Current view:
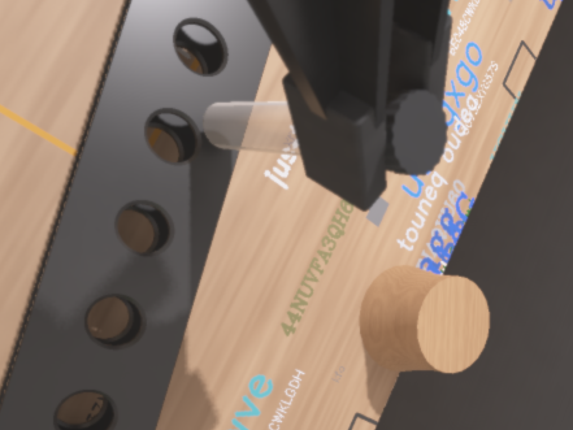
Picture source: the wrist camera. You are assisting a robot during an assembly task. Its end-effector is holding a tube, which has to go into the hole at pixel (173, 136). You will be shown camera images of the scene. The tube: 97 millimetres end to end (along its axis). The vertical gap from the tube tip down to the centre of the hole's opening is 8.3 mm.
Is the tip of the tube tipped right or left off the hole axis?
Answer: left
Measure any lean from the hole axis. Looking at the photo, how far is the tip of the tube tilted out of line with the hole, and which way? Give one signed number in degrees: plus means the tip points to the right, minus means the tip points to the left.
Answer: -9°
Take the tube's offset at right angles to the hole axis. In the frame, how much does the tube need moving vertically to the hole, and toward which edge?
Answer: 4.2 mm, toward the bottom edge
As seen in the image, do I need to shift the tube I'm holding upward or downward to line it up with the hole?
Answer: downward
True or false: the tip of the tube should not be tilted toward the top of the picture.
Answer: True
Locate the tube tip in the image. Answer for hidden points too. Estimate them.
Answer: [221, 125]
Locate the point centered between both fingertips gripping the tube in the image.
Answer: [374, 148]
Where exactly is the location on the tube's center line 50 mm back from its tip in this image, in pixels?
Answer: [304, 129]
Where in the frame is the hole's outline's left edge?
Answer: [147, 133]
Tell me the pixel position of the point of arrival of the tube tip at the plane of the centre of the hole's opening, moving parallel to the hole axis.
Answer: [214, 130]
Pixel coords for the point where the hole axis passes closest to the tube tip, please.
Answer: [180, 132]
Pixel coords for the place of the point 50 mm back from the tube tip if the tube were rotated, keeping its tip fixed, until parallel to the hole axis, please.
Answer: [281, 87]
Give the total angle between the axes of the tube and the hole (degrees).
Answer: 14°
